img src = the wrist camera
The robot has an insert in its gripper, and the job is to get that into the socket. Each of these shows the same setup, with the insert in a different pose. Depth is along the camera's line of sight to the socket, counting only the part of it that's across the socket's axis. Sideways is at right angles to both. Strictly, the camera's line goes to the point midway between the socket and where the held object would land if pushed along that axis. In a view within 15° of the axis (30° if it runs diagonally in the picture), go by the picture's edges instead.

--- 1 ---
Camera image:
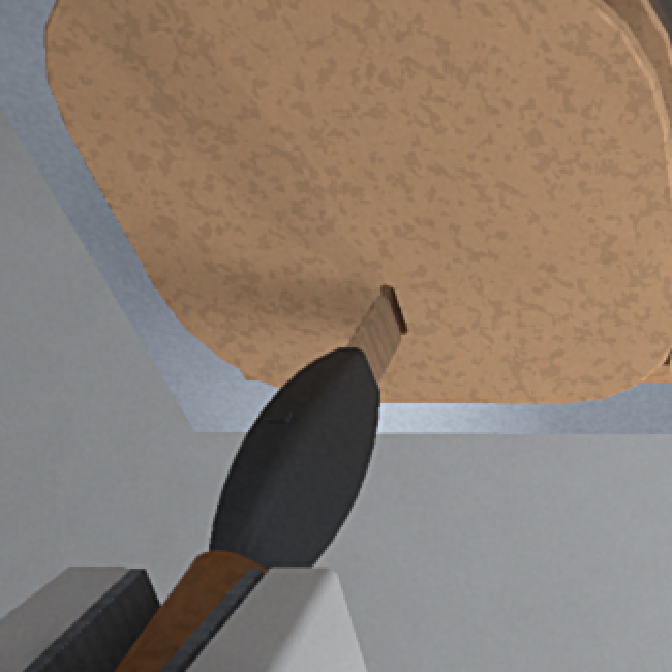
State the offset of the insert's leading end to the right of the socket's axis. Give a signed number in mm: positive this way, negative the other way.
0.0

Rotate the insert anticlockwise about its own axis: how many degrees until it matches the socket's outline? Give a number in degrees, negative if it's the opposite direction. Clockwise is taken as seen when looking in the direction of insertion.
0

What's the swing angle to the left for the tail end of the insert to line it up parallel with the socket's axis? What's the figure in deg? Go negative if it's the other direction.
0

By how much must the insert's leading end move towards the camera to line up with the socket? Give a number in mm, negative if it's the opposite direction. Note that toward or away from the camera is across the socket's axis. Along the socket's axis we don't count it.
0.0

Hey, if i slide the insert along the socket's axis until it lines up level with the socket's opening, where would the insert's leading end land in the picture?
(394, 310)

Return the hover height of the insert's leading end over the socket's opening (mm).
1.8 mm

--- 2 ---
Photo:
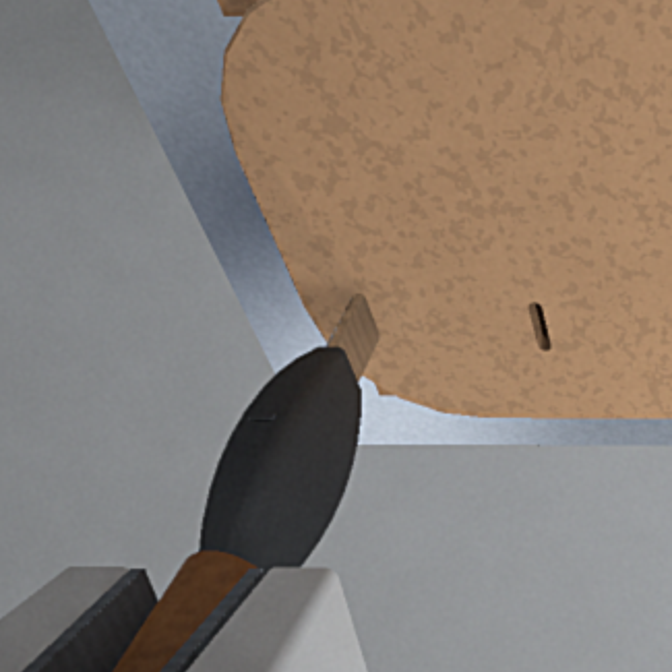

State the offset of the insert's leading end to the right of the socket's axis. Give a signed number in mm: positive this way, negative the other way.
-18.8

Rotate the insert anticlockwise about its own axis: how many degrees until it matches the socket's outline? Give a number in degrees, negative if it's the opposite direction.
0

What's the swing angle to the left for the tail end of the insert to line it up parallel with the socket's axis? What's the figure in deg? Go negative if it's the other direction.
2

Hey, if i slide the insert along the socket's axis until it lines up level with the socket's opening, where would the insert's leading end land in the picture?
(368, 313)

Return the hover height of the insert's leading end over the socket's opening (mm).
0.6 mm

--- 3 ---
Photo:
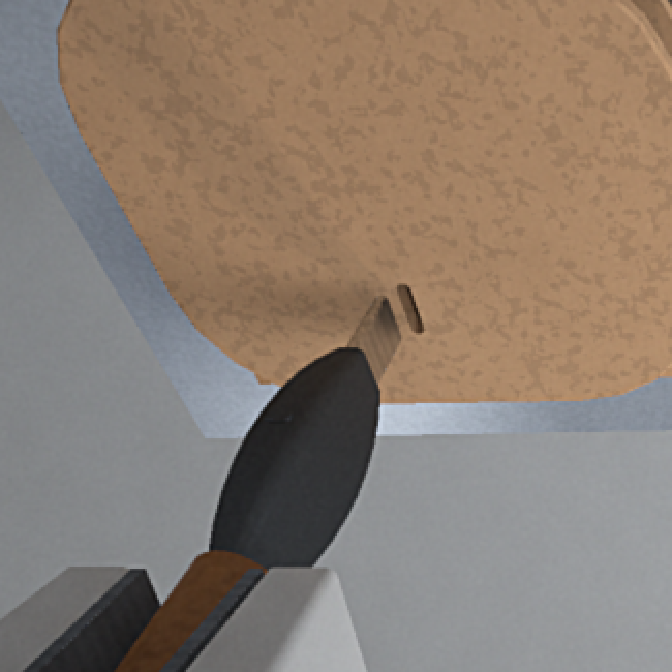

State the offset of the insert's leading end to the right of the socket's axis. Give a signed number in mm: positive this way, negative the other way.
-1.7

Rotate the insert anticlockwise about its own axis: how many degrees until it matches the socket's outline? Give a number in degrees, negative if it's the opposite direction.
0

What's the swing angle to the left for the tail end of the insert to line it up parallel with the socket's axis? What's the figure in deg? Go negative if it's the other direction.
-1

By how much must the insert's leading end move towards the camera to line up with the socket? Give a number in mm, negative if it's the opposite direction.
1.8

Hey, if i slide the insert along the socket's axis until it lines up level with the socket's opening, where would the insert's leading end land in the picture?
(392, 312)

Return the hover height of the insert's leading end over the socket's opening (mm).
1.3 mm

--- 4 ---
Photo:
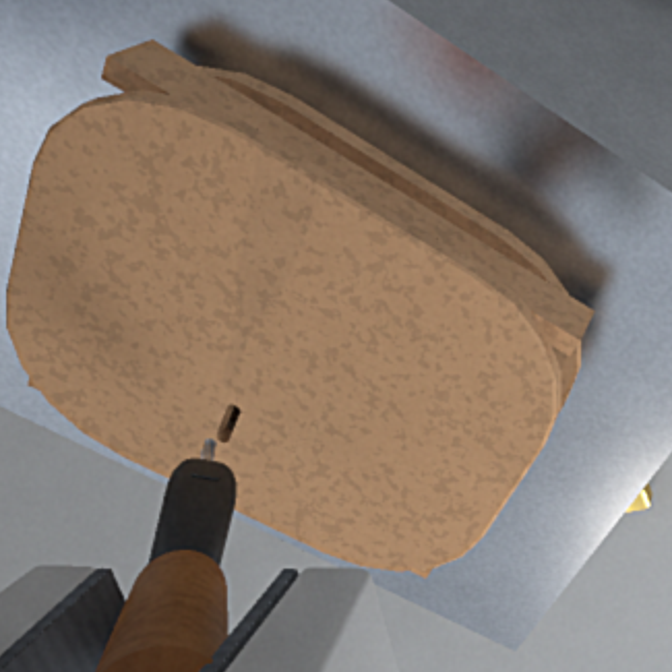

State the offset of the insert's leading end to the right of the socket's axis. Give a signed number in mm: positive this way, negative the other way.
1.4

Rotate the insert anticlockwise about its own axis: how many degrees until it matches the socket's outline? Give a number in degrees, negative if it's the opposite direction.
-10

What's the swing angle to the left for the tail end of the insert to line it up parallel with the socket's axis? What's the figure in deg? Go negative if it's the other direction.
8

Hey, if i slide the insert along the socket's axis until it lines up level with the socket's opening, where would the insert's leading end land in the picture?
(239, 429)

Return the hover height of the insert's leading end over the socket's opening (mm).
8.2 mm

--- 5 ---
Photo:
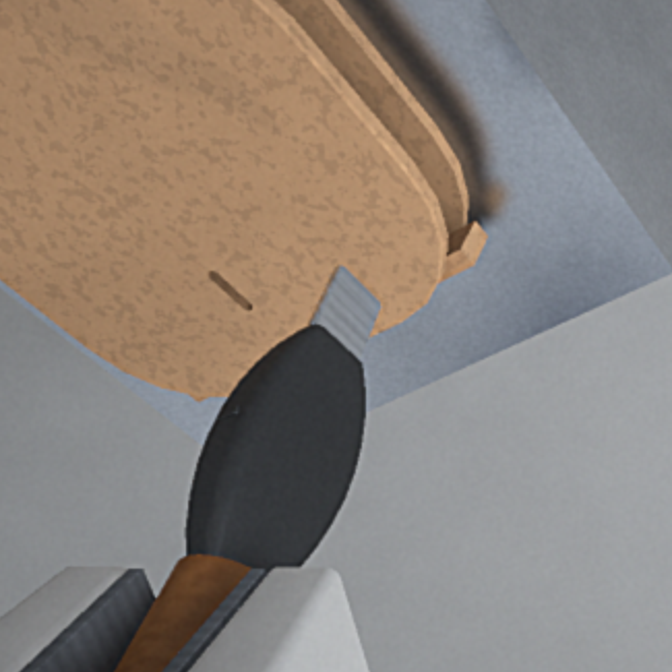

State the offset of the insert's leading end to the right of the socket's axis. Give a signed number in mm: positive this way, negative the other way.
11.8

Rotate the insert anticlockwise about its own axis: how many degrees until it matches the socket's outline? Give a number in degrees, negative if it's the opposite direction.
4

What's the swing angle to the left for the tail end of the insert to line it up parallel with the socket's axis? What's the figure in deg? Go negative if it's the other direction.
6

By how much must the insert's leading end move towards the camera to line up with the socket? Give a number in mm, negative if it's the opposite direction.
-32.2

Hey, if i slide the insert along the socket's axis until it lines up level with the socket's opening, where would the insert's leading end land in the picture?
(412, 202)

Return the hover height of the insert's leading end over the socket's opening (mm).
20.8 mm
